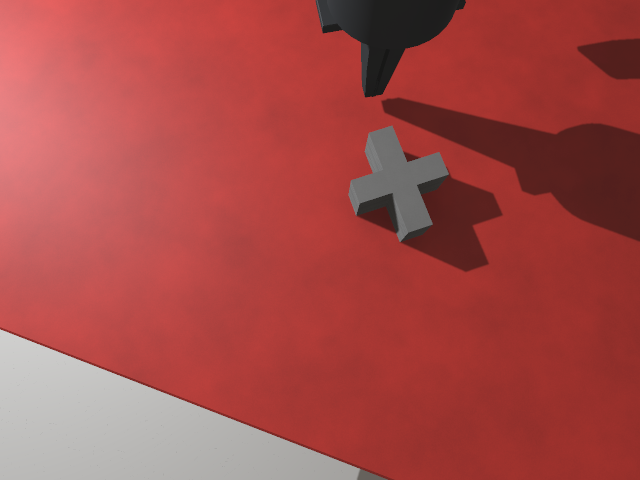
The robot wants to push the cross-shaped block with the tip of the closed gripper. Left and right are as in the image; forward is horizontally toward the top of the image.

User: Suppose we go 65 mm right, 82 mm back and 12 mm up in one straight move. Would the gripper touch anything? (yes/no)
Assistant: yes
